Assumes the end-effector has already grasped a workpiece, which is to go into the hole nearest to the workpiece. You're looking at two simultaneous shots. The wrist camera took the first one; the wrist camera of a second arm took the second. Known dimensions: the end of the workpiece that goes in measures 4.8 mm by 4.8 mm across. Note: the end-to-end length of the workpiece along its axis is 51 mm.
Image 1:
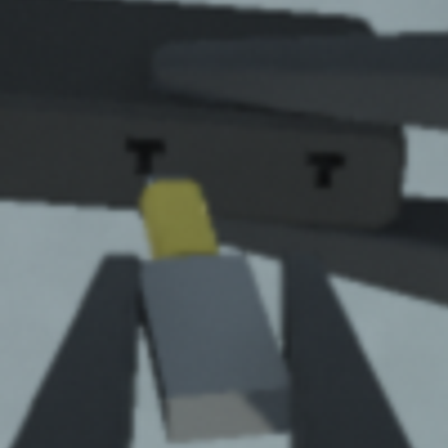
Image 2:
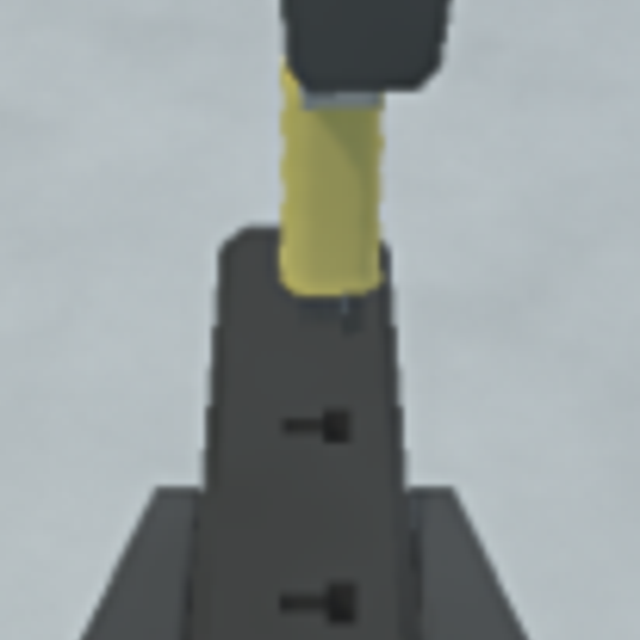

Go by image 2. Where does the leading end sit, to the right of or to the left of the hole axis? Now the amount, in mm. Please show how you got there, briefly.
Leading end at (329, 317), hole at (317, 425)
Gap along the axis ≈ 11.6 mm
Pushed straight in, it lands at (328, 445)
Its miss has a component of 11.3 px to the right
Scale that way ≈ 12.54 px/mm
Offset = 11.3 / 12.54 = 0.9 mm
=> right, 0.9 mm
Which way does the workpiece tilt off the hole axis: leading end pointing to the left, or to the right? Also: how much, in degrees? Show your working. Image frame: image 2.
Leading end at (329, 317)
10 mm back along its center line: (330, 209)
If it were straight, that would be at (329, 200)
The difference has a component of 0.8 px to the right
At about 13.43 px/mm, that's 0.8 / 13.43 = 0.1 mm
Its tail end leans asin(0.1 / 10) = 1° that way, so its leading end points to the left
=> left, 1°
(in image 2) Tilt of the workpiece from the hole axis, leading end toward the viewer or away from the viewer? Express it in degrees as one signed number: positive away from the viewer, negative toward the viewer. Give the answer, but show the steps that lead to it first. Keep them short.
If it were straight, the workpiece would be seen about 62° from end-on
It's seen about 54° from end-on
Its tail end leans 62 - 54 = 8° toward the viewer, so its leading end points away from the viewer
=> 8
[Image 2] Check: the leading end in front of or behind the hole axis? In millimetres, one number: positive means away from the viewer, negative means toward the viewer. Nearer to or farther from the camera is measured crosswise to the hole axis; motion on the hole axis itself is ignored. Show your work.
Image 2: leading end at (329, 317), hole at (317, 425)
Image 1: leading end at (166, 190), hole at (144, 156)
Let g be the gap along the axis, d the offset away from image 2's camera, and s the offset to the right in image 2
s ≈ 0.9 mm
In image 2 it looks 8.4 mm out along the axis: 0.86 g + 0.51 d = 8.4
In image 1 it looks 3.1 mm across the axis (right is positive): -1.0 d + 0.02 s = 3.1
Solving: g = 11.6 mm, d = -3.1 mm
=> -3.1
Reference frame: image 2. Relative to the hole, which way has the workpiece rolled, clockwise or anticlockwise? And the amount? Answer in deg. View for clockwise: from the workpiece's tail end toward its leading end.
Hard to tell from this view: probably between 15° clockwise and 15° anticlockwise. A closer look or another angle would help.
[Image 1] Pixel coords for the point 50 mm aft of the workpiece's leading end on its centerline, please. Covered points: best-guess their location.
(228, 409)
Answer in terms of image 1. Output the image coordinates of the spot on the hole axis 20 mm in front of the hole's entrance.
(140, 224)
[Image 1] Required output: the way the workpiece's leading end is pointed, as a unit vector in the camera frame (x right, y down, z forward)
[-0.16, -0.39, 0.91]
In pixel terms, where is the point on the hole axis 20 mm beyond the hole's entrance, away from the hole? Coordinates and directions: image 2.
(317, 202)
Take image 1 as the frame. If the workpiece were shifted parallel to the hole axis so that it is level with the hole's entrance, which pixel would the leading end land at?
(168, 152)
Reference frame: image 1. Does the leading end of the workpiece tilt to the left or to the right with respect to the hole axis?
left
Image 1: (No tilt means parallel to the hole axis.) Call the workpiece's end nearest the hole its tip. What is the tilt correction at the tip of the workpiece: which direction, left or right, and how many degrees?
Right, 8°
